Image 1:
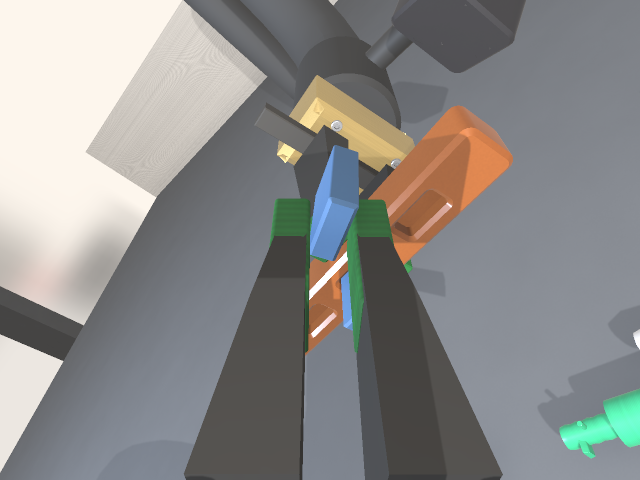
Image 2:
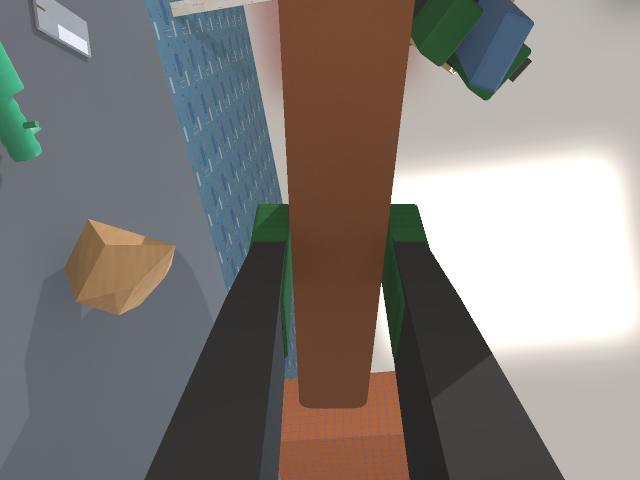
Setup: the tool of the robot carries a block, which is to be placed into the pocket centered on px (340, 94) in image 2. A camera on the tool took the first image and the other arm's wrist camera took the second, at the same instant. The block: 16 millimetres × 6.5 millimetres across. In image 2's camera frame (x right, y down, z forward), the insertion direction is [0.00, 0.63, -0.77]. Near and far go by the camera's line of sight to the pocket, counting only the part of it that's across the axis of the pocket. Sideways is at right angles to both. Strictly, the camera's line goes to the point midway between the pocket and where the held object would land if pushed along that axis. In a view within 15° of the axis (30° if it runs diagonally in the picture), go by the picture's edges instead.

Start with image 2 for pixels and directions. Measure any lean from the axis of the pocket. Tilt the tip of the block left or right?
Right
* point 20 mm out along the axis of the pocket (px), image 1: [433, 260]
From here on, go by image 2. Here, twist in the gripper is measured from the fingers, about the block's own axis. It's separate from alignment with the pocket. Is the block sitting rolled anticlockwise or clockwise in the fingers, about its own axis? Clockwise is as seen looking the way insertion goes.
clockwise
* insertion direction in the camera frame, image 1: [-0.01, -0.64, 0.77]
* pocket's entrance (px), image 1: [421, 216]
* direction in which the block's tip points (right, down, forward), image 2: [-0.08, 0.63, -0.77]
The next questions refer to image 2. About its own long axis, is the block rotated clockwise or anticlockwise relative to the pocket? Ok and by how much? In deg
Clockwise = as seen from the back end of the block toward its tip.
17° anticlockwise
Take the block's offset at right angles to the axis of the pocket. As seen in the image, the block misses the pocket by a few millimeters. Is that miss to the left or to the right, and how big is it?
To the right, 31.5 mm
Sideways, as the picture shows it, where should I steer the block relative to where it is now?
Further left
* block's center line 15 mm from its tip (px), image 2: [487, 36]
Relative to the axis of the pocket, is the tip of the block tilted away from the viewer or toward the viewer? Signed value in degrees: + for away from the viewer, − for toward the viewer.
-3
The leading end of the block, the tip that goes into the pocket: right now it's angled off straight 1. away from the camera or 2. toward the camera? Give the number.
2
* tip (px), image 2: [501, 55]
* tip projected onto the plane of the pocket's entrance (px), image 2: [520, 75]
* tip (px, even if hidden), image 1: [336, 174]
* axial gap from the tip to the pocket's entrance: 0.0122 m
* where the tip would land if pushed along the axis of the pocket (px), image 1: [335, 150]
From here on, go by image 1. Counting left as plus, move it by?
-20.7 mm
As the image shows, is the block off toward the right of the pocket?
No
